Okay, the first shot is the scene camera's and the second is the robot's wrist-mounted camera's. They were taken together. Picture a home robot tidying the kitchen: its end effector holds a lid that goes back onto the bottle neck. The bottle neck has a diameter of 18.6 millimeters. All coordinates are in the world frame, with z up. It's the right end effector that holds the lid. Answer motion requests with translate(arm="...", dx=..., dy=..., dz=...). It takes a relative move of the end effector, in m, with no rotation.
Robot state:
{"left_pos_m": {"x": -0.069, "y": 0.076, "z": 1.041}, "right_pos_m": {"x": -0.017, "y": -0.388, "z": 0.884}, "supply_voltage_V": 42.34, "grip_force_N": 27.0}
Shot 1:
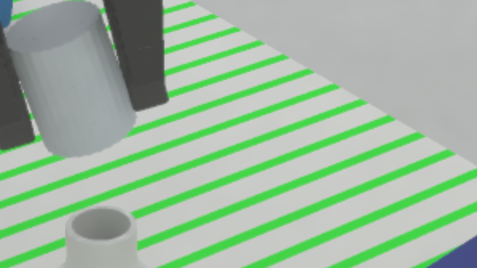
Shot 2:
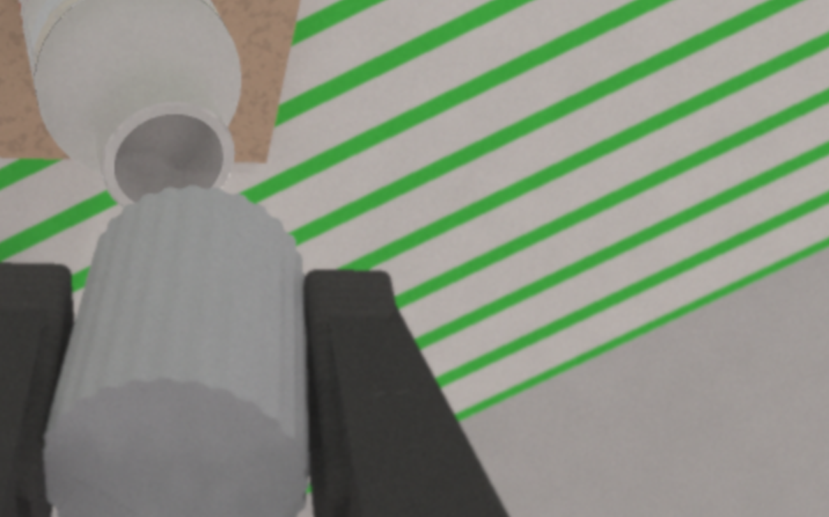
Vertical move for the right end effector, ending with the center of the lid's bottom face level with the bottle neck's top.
translate(arm="right", dx=0.000, dy=0.000, dz=-0.027)

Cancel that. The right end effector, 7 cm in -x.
translate(arm="right", dx=-0.070, dy=0.000, dz=0.000)
